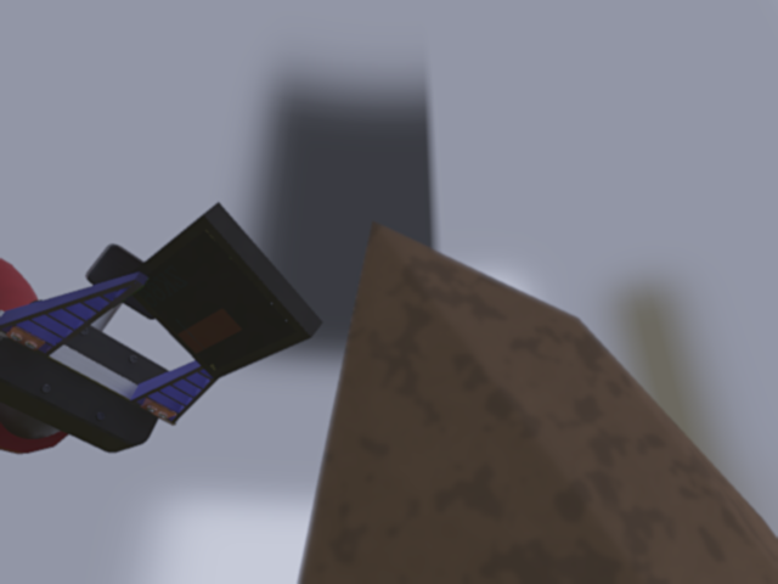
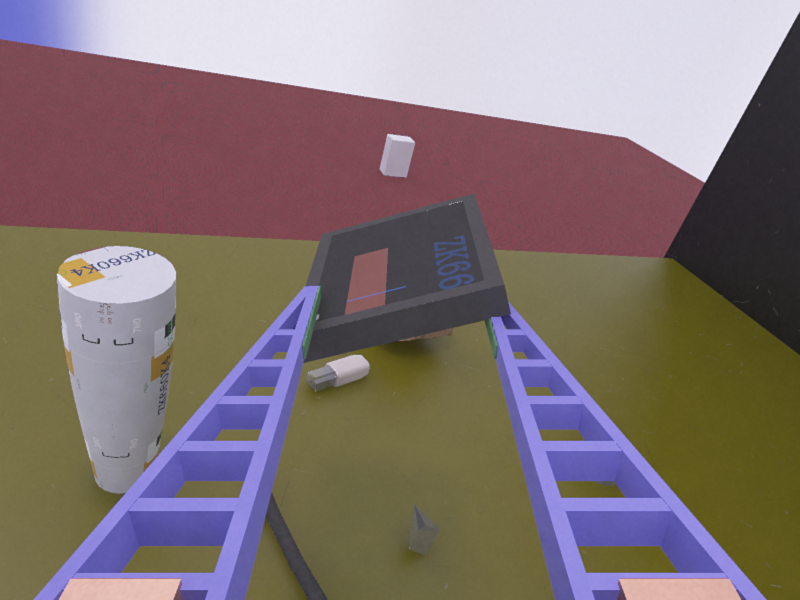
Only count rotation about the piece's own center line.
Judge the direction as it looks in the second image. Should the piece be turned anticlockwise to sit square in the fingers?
no
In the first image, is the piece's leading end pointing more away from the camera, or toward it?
toward
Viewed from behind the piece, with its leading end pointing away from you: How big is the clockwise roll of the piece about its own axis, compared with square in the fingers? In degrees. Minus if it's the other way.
-15.9
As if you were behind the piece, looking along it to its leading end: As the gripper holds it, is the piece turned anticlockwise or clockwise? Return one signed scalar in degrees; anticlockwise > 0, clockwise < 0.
15.9
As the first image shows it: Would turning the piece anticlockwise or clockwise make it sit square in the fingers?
anticlockwise
